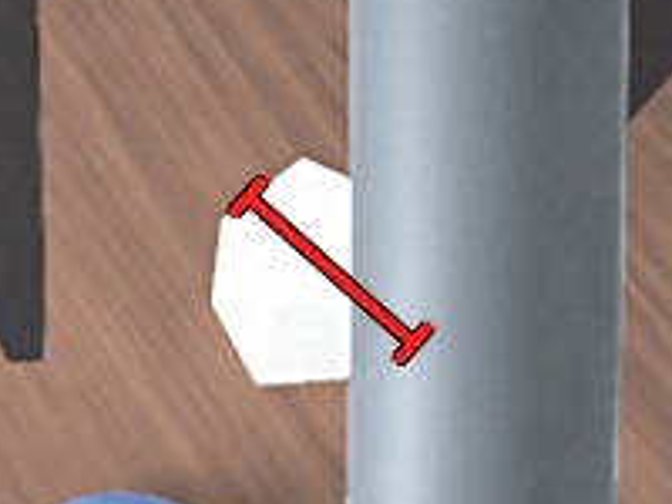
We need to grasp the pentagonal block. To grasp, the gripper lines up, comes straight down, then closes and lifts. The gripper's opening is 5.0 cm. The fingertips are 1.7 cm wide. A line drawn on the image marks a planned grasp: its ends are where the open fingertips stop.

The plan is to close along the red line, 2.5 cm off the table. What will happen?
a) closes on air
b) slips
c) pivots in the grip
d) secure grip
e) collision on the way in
d
